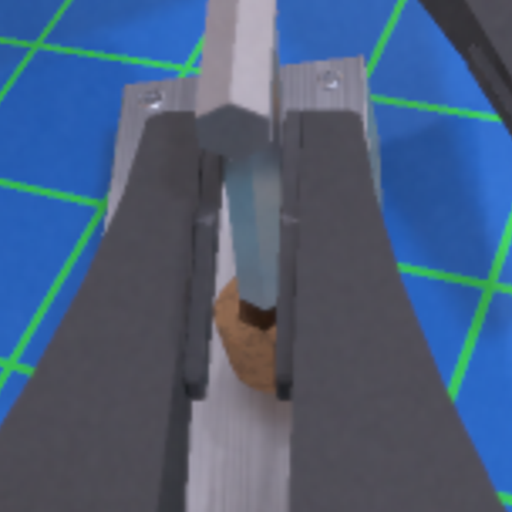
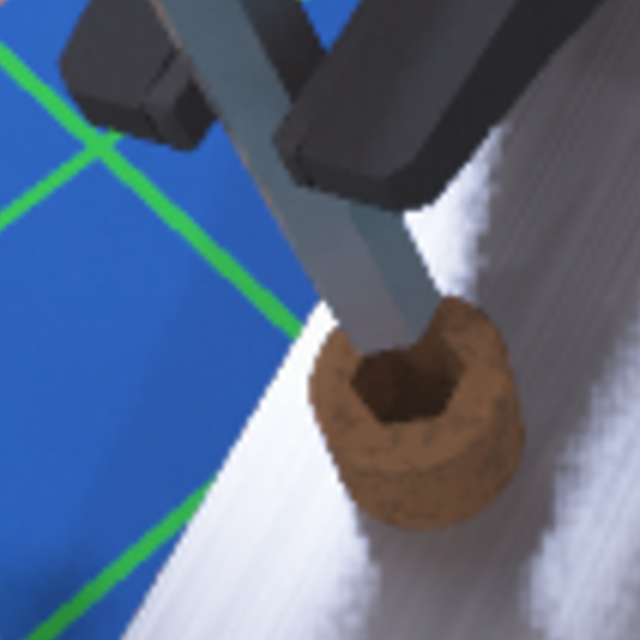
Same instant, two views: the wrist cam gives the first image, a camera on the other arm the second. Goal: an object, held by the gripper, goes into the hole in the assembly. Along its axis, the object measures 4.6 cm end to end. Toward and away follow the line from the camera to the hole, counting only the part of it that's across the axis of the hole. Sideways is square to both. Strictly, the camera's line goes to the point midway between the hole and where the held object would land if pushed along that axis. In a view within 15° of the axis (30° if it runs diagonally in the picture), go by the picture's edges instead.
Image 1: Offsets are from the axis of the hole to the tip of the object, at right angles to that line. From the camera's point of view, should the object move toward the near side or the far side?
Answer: Toward the far side.

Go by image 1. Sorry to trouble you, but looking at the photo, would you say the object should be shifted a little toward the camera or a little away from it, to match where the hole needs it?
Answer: away

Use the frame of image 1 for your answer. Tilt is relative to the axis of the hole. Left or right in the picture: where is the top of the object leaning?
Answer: Right

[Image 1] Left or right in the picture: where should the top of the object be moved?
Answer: Left

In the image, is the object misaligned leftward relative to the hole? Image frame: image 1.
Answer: No

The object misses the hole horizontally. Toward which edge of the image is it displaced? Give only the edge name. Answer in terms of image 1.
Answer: right

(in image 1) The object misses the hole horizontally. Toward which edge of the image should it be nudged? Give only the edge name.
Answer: left
